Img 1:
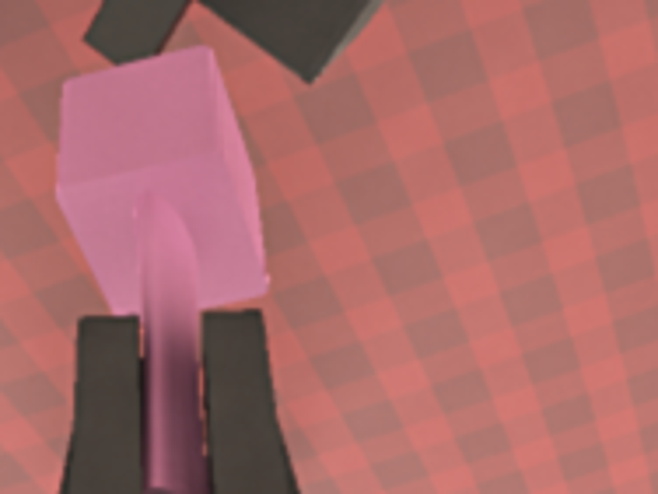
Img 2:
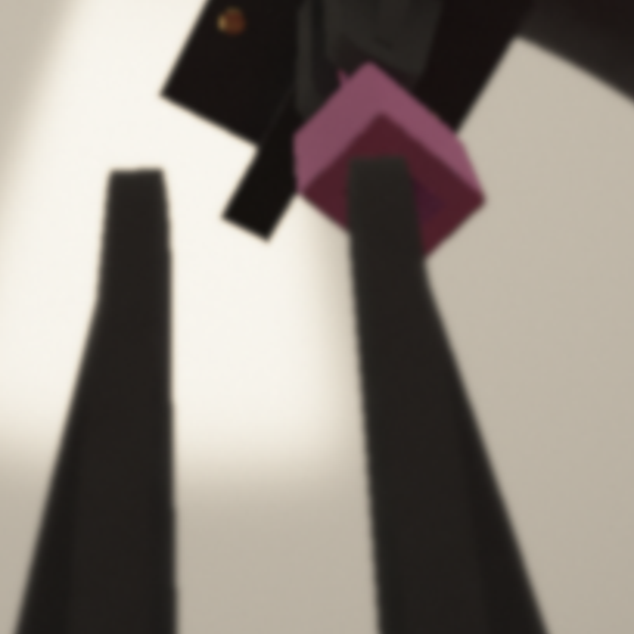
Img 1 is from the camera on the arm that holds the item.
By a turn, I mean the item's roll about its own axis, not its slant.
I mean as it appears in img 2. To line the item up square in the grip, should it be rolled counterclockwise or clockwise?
counterclockwise
